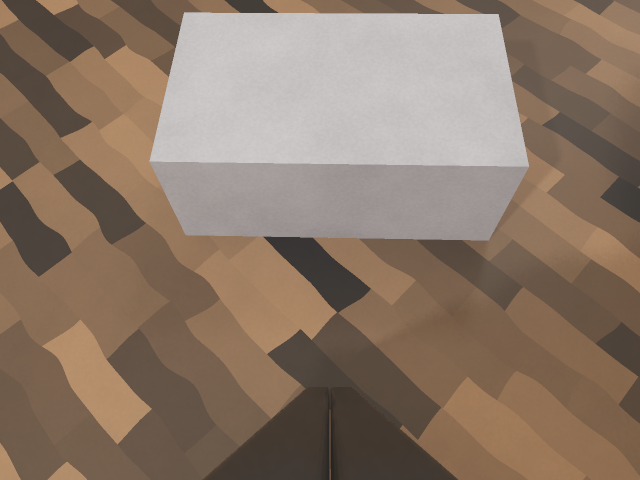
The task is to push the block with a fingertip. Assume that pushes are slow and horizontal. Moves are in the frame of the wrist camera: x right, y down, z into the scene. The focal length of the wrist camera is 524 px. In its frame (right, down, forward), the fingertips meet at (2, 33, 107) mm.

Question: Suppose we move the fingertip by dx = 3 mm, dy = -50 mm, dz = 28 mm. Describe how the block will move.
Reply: It slides along with almost no turn.
